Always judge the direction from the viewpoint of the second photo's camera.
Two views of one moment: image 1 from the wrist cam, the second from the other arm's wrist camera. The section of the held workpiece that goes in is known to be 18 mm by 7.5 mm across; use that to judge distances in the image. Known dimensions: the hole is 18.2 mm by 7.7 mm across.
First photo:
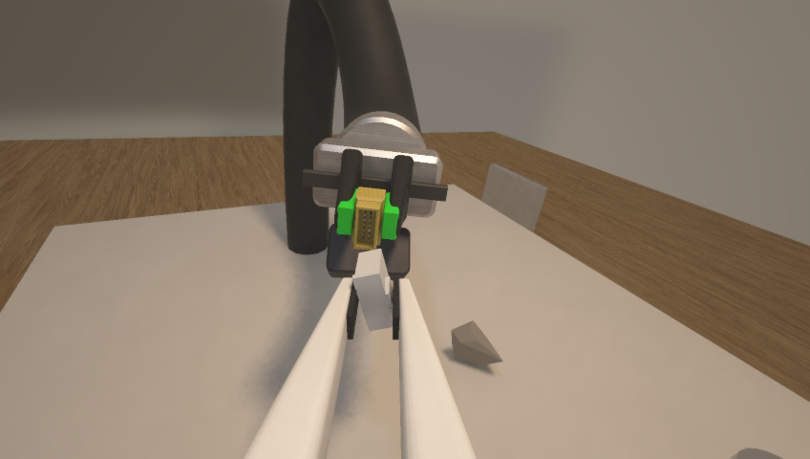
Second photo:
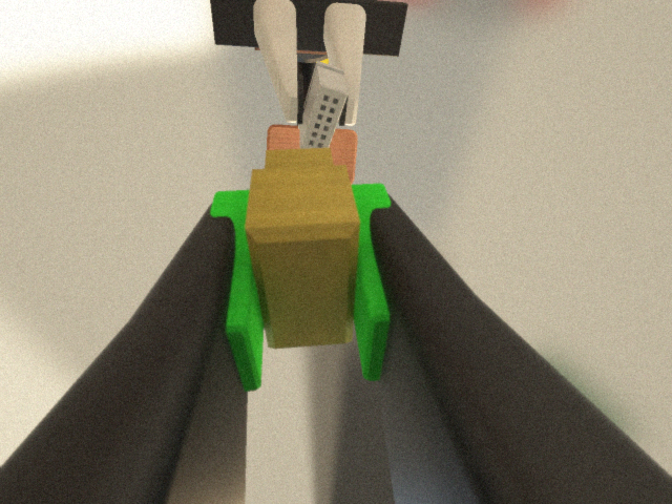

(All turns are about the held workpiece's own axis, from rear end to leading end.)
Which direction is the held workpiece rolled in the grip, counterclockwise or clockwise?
Clockwise
